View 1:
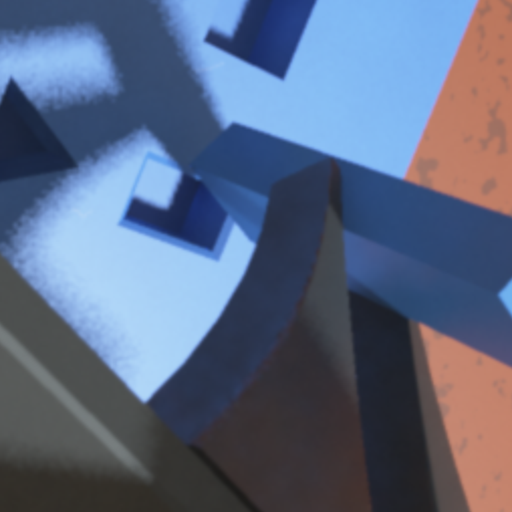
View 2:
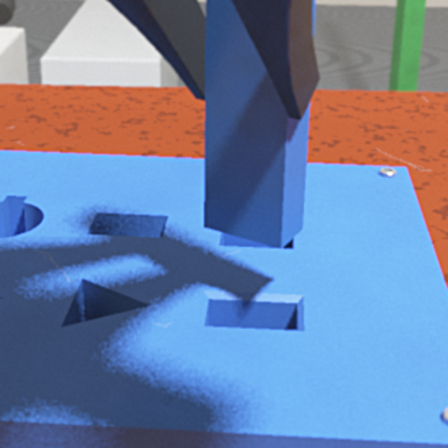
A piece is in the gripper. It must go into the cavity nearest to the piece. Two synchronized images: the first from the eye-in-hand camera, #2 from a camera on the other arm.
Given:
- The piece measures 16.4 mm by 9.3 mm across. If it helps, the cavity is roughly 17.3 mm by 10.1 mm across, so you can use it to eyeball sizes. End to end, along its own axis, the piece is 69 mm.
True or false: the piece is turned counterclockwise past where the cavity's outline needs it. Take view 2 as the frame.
False
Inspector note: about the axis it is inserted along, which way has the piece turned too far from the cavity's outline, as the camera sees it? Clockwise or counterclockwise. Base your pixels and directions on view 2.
clockwise
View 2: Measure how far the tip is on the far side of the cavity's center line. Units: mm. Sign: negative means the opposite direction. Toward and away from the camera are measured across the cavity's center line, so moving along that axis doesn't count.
7.2
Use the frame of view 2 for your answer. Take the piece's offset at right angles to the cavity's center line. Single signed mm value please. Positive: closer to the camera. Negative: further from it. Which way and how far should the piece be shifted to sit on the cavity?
7.2
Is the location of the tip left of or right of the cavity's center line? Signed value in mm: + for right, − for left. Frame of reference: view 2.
-0.3
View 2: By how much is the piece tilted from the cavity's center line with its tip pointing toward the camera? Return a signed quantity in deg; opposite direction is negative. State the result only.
0
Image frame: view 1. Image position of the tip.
(241, 182)
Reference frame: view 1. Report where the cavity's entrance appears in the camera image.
(184, 208)
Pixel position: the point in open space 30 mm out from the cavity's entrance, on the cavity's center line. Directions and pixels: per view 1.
(282, 255)
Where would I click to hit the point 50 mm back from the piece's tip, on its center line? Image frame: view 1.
(448, 267)
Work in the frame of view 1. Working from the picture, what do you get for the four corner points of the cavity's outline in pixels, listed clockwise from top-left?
(151, 159), (239, 195), (215, 253), (126, 220)
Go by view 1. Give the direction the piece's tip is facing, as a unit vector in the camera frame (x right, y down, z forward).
[-0.55, -0.26, 0.79]
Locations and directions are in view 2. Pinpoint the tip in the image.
(253, 228)
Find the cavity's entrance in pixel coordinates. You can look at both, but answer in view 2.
(252, 310)
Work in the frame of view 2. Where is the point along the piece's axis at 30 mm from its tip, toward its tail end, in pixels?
(258, 76)
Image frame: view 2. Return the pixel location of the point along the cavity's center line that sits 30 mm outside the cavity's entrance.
(257, 162)
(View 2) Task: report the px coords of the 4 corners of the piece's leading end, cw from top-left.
(203, 227), (228, 209), (302, 229), (281, 249)
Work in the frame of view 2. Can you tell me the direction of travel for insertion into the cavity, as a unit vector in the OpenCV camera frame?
[-0.03, 0.93, 0.37]
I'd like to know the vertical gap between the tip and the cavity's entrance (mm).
13.5 mm
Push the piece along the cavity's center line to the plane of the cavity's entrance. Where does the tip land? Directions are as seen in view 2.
(251, 290)
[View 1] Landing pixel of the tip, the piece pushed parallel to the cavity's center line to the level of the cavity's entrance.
(199, 164)
